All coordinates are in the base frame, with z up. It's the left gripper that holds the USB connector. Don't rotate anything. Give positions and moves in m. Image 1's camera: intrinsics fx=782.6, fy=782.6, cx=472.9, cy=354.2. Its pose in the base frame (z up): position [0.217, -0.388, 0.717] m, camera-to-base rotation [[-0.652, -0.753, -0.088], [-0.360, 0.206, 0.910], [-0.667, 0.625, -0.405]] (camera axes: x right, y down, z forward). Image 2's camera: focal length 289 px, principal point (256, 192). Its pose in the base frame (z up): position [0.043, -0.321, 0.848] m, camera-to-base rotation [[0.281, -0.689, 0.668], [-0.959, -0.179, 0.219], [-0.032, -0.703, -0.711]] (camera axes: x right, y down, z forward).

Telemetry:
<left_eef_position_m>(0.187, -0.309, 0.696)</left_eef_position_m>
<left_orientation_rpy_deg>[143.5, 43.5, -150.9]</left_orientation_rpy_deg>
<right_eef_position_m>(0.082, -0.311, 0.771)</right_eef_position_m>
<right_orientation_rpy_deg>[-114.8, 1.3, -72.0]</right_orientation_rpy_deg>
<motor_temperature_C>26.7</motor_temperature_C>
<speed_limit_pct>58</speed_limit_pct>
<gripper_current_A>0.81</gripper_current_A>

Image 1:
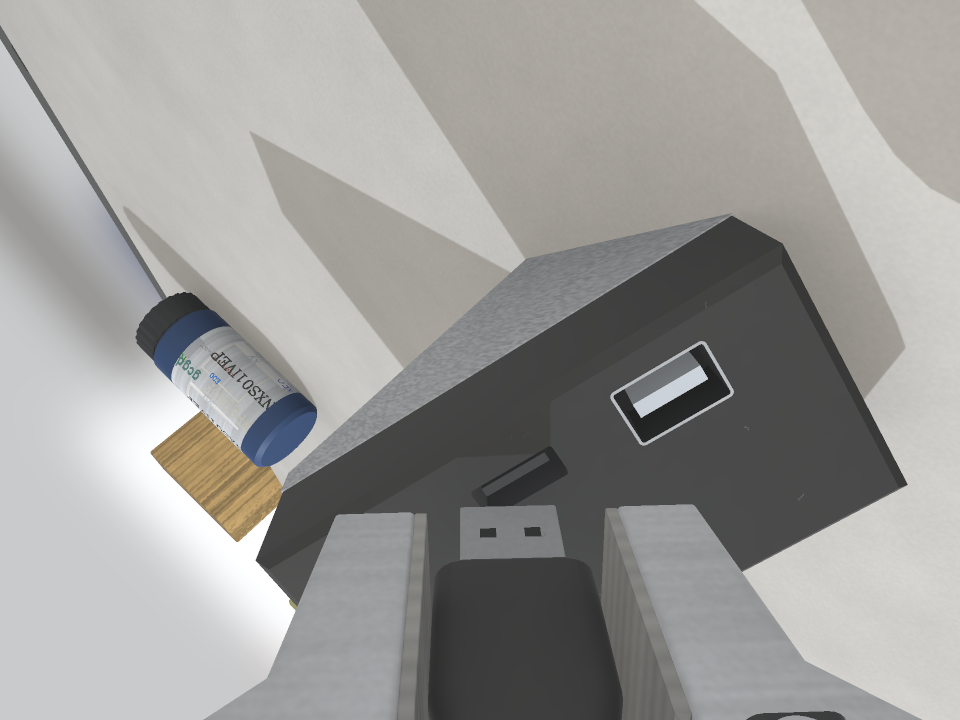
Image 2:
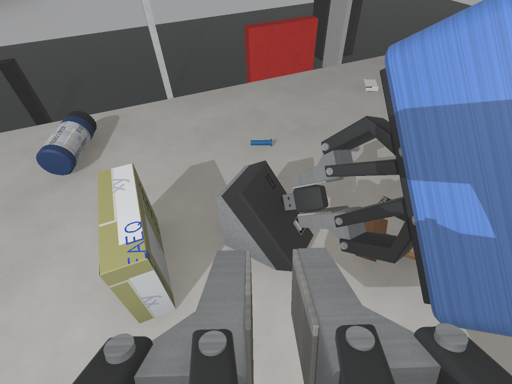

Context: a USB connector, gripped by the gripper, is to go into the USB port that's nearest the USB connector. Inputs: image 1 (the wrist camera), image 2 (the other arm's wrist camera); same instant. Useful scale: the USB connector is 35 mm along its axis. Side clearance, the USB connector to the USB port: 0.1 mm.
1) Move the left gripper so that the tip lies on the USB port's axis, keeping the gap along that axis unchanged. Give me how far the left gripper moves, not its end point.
(0.001, -0.002, -0.003)
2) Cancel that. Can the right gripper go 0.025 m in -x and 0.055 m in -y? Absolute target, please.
(0.057, -0.366, 0.771)
